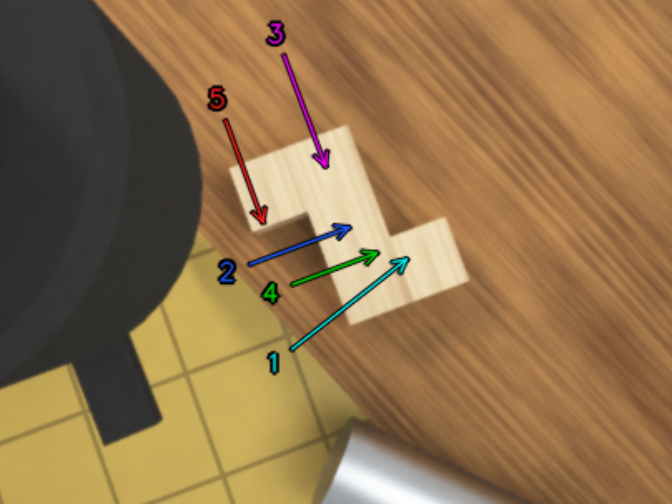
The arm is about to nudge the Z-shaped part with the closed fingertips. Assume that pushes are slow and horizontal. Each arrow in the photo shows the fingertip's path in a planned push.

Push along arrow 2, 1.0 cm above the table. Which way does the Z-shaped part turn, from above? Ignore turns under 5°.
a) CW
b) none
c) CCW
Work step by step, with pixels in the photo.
The push goes from [249, 264] to [348, 227].
In the photo, it goes mostly right.
The center of mass is at [348, 225].
The push's line passes through the center of mass.
Pushing right, through the center of mass, slides it with almost no turn.
Answer: b
